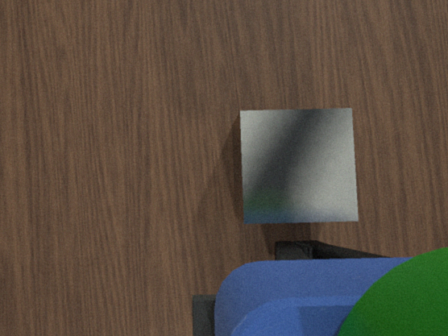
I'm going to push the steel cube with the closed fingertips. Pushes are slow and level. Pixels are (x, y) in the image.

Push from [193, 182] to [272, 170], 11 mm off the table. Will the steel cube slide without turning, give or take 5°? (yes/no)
yes

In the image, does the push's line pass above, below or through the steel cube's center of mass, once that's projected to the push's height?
Through it

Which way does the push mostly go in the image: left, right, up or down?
right
